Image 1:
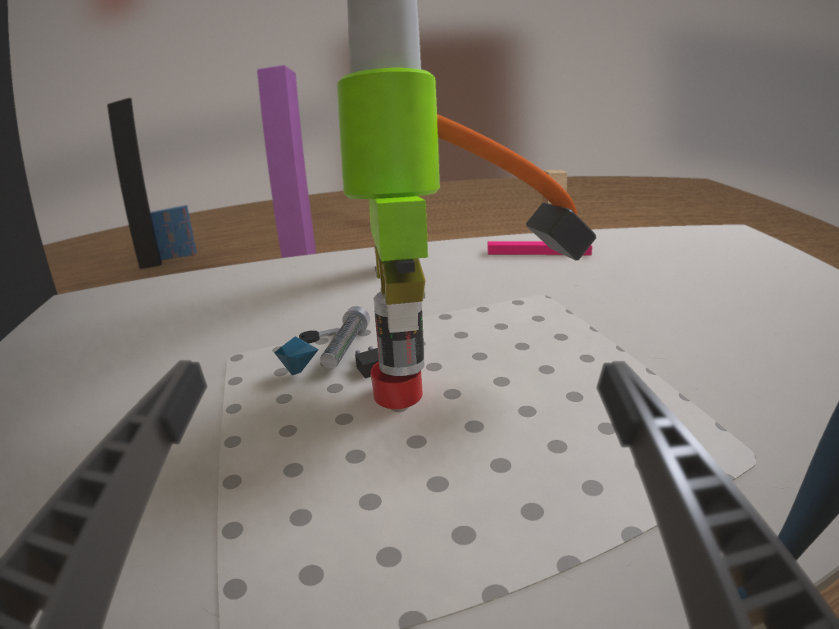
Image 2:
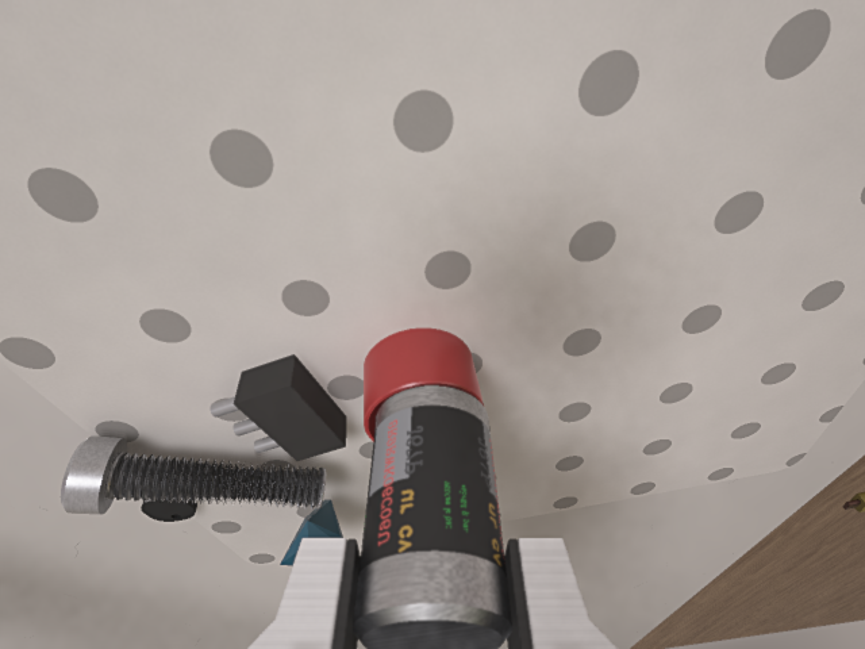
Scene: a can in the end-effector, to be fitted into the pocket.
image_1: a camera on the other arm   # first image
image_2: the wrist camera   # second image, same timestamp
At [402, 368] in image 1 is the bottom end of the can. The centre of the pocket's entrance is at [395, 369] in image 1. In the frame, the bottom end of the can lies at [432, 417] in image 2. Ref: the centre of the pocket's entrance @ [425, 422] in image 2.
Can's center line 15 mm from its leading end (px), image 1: [400, 349]
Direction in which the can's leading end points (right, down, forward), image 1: [0.05, 0.94, 0.34]
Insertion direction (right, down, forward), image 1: [0.06, 0.89, 0.45]
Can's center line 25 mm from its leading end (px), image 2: [432, 497]
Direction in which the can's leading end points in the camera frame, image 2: [0.00, -0.66, 0.75]
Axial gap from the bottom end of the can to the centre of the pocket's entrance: 2 mm
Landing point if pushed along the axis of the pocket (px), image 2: [431, 412]
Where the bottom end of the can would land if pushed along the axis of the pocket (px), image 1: [402, 370]

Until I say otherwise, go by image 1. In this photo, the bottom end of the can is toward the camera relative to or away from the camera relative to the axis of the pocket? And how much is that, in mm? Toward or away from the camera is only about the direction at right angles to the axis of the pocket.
2 mm toward

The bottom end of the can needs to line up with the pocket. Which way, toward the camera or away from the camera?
Away

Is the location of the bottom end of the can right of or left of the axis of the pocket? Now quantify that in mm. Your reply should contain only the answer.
5 mm right

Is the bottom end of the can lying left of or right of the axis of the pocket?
Right

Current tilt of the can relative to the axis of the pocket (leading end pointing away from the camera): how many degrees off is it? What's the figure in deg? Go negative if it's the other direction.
-7
